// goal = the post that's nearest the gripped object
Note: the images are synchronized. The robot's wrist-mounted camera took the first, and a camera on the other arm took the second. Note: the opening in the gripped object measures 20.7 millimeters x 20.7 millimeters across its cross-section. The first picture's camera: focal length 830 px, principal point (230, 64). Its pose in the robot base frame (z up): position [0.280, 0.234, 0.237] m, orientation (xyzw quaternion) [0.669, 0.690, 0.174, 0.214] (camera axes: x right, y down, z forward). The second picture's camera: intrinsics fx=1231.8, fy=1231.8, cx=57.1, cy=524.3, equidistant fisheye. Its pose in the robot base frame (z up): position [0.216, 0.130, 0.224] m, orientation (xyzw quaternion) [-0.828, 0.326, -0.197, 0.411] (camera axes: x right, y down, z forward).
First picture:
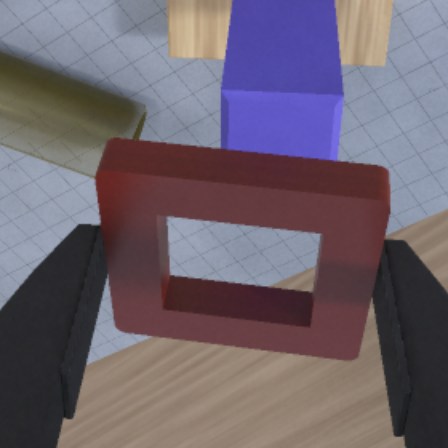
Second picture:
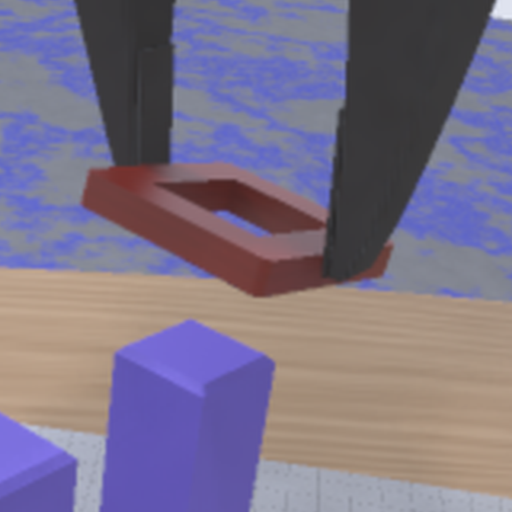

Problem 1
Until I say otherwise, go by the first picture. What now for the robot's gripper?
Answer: Tilt the gripped object's back end 4° right and 9° to the near side, pivoting on its leading end. Shift the gripped object 5 mm right. Then push it straight on.
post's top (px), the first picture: (279, 146)
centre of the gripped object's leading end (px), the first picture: (242, 239)
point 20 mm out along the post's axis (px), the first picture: (277, 235)
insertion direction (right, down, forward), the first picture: [0.06, -0.53, 0.85]
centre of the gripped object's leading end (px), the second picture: (235, 240)
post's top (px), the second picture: (196, 350)
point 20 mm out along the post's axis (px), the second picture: (211, 236)
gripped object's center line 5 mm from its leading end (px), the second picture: (244, 210)
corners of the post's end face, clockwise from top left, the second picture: (126, 345), (190, 318), (265, 354), (203, 384)
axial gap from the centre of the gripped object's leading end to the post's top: 21 mm
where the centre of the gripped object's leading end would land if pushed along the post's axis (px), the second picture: (218, 361)
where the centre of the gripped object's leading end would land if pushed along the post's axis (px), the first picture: (249, 144)
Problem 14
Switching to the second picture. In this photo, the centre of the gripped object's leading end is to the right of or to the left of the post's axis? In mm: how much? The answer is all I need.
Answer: right, 4 mm
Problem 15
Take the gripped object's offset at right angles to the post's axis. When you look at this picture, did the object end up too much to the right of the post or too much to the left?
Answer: right
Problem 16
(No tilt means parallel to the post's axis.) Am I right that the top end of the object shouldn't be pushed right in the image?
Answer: Yes
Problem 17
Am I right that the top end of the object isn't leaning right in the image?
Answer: No
